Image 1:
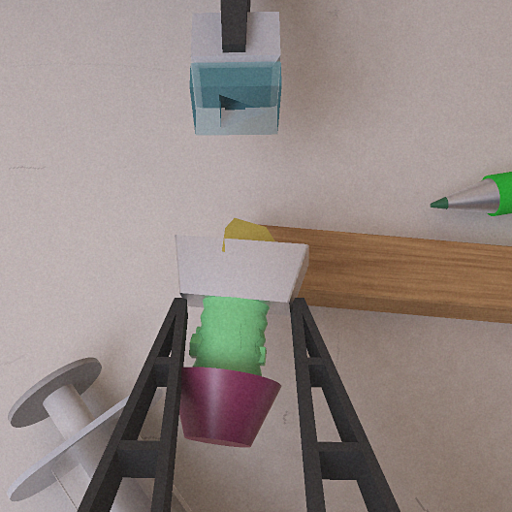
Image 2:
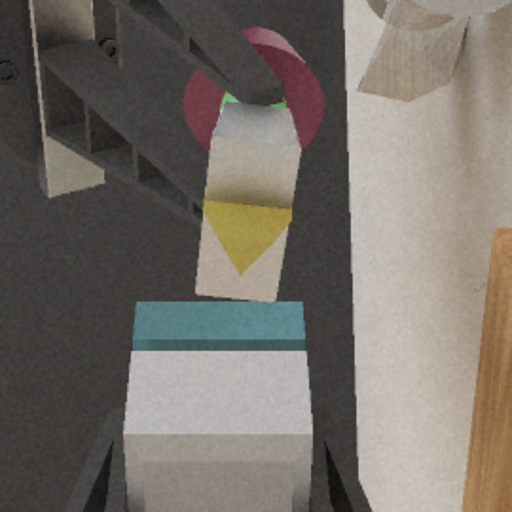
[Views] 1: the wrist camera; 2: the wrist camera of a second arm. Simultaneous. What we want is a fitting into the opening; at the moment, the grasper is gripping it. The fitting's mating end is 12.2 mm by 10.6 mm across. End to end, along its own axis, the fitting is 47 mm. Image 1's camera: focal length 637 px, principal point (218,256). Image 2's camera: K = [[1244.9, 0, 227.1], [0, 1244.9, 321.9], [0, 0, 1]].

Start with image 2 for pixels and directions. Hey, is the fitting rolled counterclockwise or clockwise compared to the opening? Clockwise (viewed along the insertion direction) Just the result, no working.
counterclockwise
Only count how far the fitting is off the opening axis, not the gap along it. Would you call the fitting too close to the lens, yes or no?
No
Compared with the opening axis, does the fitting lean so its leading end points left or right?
left
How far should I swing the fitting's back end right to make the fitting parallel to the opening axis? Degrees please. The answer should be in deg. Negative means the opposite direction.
-3
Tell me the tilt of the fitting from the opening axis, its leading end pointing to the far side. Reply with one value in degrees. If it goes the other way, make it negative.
7
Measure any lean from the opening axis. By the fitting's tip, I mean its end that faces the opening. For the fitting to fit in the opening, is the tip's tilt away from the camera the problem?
Yes
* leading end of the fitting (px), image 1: (246,225)
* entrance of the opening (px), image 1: (236,112)
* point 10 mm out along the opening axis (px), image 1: (235,147)
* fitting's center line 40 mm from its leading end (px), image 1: (222,405)
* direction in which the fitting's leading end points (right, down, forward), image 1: [0.14, -0.93, 0.35]
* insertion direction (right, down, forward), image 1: [0.01, -0.91, 0.41]
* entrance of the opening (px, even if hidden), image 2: (219,372)
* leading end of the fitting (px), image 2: (243,252)
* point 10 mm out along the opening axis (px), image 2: (220,321)
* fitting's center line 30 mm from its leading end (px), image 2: (252,124)
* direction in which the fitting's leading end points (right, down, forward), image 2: [-0.05, 0.70, -0.71]
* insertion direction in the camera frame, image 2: [0.00, 0.60, -0.80]
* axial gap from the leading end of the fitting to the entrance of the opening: 28.8 mm
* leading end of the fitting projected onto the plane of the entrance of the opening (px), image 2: (245,387)
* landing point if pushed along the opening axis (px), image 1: (245,119)
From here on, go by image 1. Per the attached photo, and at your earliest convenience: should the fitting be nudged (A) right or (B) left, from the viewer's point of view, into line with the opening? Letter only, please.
B
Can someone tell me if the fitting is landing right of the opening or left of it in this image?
It's landing right of it.
